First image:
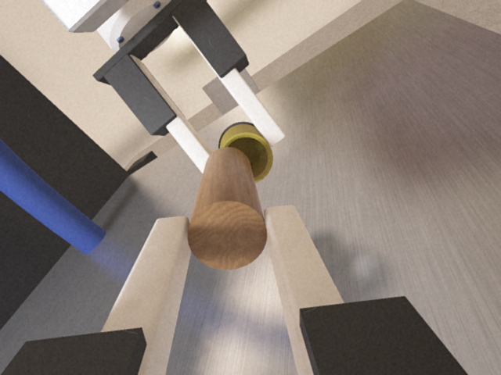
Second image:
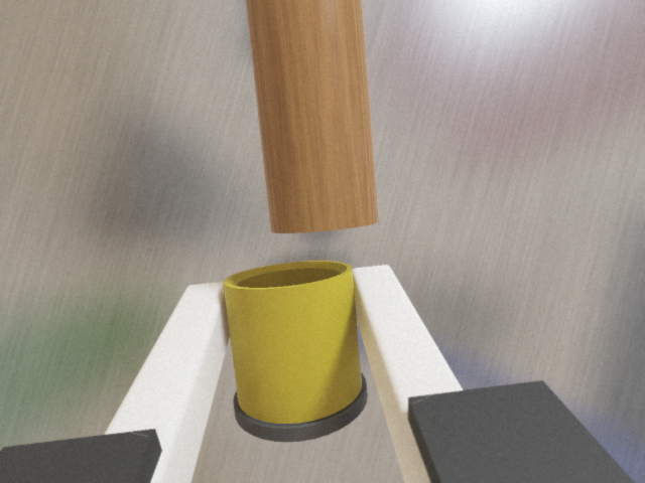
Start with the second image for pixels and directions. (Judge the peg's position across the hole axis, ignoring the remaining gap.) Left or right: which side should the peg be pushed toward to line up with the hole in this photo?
left
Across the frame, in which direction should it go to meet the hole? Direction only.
left
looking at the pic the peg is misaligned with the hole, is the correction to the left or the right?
to the left
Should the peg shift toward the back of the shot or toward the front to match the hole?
Toward the back
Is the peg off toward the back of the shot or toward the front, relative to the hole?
Toward the front
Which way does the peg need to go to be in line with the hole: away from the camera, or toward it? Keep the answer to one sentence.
It needs to go away from the camera.
